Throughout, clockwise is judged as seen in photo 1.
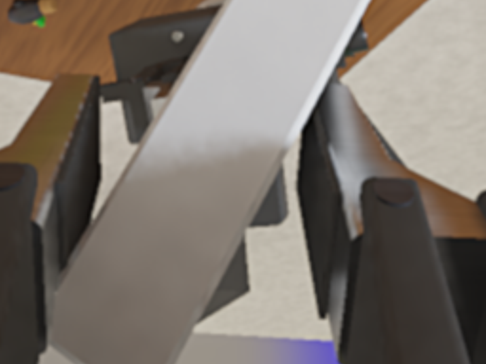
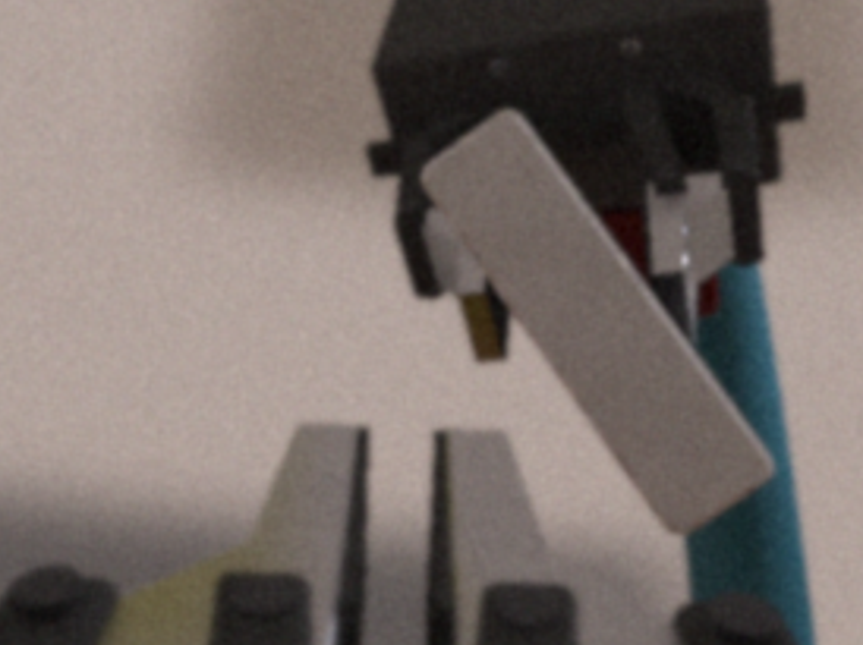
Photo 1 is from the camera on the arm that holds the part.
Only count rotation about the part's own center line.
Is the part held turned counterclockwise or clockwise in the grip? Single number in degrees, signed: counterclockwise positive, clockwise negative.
-29
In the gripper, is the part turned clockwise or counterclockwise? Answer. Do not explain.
Clockwise
